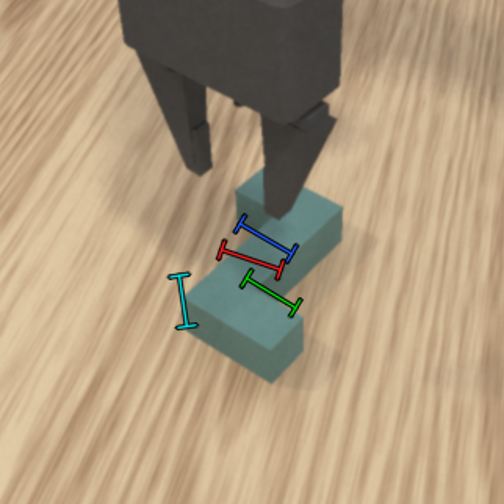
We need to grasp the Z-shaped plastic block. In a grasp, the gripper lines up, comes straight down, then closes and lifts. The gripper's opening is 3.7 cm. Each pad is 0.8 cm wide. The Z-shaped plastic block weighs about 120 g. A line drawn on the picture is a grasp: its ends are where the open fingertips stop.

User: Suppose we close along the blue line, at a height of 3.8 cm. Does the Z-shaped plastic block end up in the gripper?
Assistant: No
